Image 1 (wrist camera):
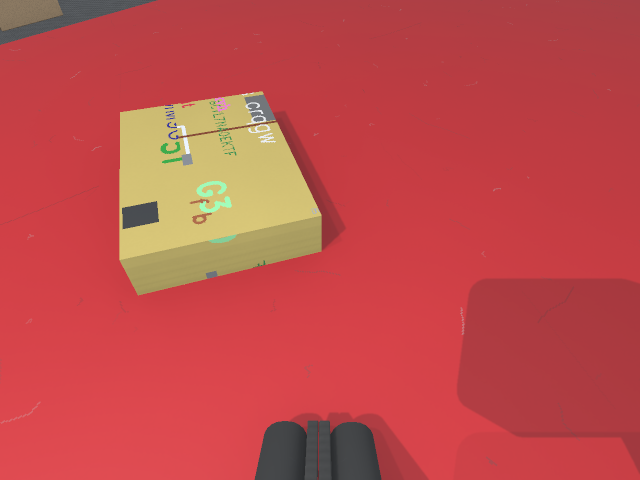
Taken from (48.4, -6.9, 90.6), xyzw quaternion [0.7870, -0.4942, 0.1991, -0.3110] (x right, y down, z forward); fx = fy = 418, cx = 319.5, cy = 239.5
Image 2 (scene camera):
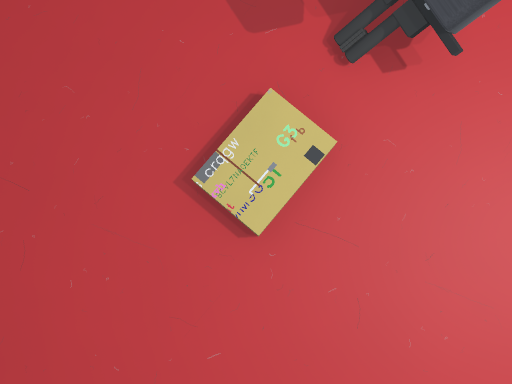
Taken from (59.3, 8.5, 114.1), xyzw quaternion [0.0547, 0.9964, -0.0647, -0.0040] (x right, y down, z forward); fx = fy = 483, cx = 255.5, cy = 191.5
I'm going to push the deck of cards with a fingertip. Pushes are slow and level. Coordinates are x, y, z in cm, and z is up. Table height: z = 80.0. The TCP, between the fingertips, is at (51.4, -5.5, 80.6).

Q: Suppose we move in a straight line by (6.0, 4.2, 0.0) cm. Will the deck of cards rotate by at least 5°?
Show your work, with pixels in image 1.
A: The push goes from (318, 437) to (285, 217).
In image 1, it goes mostly up.
The center of mass is at (211, 175). Projected to the push's height, it's at (212, 180).
The push's line passes right of the center of mass.
Pushing up, right of the center of mass, turns it counterclockwise.
Answer: Yes

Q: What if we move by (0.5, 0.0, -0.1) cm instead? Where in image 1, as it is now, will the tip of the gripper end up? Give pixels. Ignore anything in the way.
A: (327, 419)

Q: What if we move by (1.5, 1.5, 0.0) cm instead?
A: (293, 355)
